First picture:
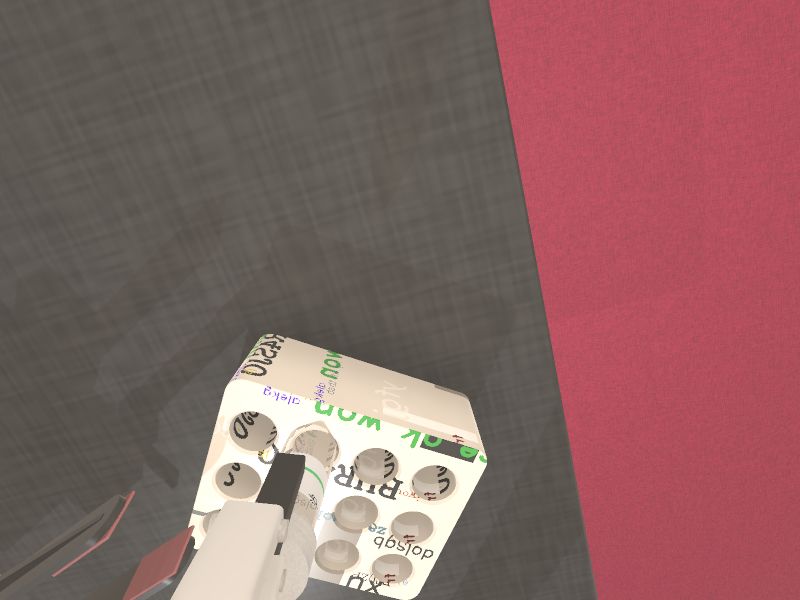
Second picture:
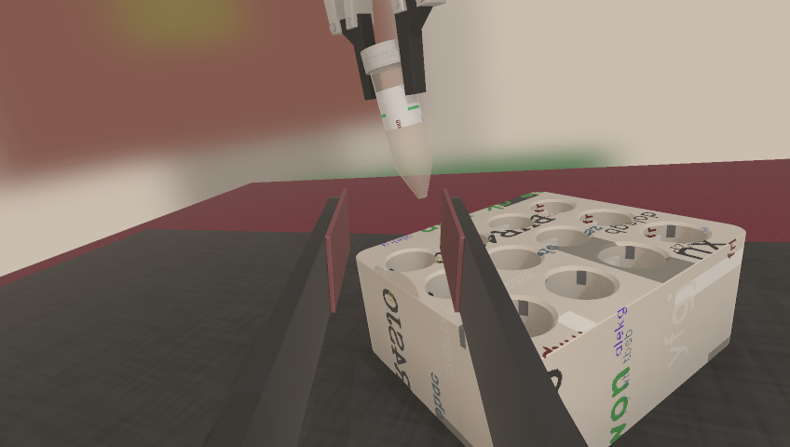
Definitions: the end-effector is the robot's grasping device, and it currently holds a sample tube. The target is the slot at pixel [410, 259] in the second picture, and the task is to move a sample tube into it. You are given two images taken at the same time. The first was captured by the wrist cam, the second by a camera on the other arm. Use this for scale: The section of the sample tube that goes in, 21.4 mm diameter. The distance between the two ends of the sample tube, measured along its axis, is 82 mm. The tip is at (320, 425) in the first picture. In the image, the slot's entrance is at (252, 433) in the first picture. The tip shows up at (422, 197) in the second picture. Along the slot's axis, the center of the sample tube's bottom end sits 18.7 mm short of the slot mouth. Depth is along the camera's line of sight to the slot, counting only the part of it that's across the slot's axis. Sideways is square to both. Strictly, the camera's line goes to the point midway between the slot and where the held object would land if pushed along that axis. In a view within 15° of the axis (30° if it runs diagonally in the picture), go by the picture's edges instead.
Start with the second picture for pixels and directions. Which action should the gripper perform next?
Swing the sample tube's rear end 7° to the right and 4° nearer to the camera, pivoting on its tip. Shift the sample tube 10 mm to the left and 42 mm nearer to the camera. Then guide it straight in.
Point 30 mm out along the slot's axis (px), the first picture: (231, 474)
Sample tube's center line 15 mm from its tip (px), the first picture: (313, 442)
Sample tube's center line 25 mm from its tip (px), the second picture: (411, 154)
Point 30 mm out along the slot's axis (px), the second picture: (402, 200)
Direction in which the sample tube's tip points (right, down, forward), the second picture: [0.26, 0.93, 0.25]
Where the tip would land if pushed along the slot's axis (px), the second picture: (426, 227)
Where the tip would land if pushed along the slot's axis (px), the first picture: (326, 403)
